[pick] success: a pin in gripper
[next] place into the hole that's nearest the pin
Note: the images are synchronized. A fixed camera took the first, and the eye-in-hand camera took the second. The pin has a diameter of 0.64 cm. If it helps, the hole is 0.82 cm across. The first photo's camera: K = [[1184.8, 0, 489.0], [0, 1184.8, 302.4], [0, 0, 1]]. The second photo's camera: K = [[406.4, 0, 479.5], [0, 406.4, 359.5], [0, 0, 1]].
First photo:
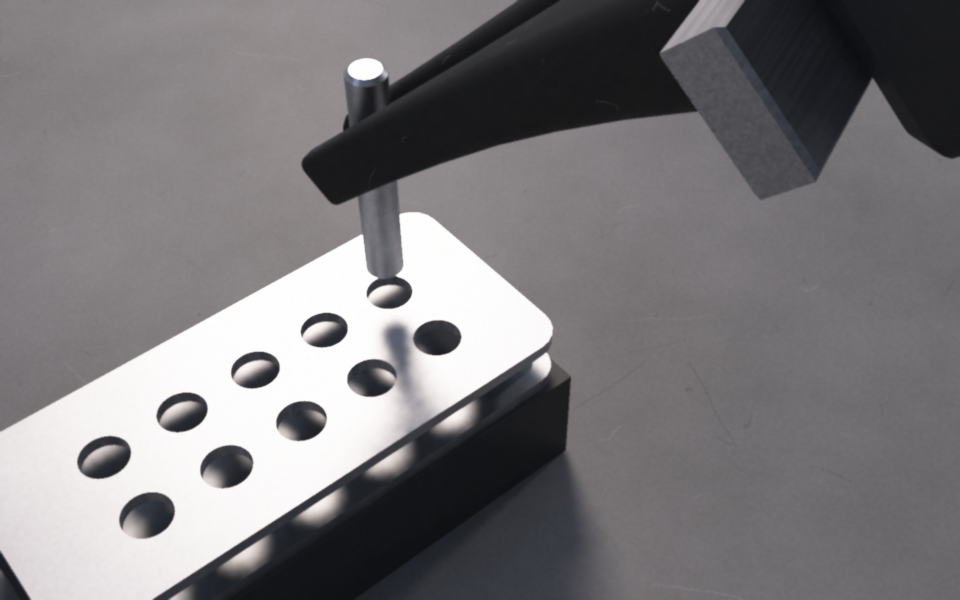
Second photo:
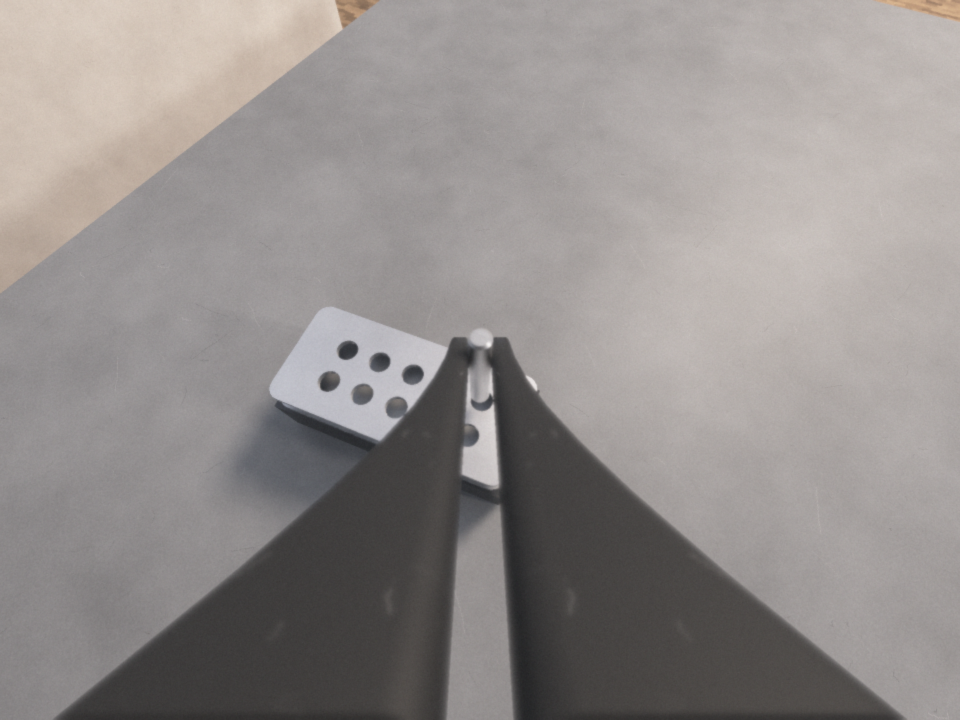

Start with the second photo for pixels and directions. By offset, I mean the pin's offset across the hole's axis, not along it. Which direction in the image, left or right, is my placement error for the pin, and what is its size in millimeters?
Left, 1 mm
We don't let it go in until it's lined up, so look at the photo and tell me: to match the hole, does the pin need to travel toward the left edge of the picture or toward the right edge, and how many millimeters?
Toward the right edge, 1 mm
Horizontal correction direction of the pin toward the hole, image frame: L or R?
R
